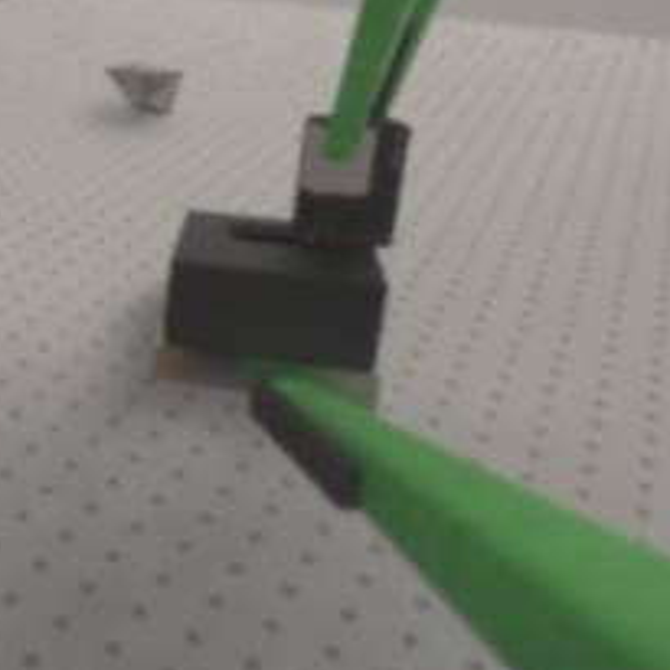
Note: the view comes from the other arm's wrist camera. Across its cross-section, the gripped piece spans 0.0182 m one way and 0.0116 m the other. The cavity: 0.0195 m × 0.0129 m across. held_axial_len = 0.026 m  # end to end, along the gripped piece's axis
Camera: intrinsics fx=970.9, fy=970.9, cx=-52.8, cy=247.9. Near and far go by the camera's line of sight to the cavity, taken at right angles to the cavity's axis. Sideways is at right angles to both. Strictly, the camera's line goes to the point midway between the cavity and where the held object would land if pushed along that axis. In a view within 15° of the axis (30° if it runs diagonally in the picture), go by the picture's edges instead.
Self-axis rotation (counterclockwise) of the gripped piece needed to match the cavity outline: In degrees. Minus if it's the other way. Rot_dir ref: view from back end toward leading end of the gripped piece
-14
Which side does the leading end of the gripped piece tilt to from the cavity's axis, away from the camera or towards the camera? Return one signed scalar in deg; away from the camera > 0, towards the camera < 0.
0
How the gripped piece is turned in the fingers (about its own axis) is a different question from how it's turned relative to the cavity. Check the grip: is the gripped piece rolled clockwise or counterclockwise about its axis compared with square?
Counterclockwise
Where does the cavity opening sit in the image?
[279, 234]
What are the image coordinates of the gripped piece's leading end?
[339, 240]
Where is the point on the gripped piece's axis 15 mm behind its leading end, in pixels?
[350, 170]
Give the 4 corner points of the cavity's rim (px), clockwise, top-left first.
[233, 222], [326, 232], [330, 248], [231, 237]
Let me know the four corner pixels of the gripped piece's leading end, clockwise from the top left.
[293, 232], [371, 235], [388, 249], [306, 245]
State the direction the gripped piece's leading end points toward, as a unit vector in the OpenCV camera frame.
[-0.03, 0.96, 0.29]
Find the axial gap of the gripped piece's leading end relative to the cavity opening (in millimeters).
0 mm
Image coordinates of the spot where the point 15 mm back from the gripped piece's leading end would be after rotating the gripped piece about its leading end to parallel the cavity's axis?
[350, 170]
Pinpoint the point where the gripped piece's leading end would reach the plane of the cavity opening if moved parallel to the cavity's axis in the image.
[339, 241]
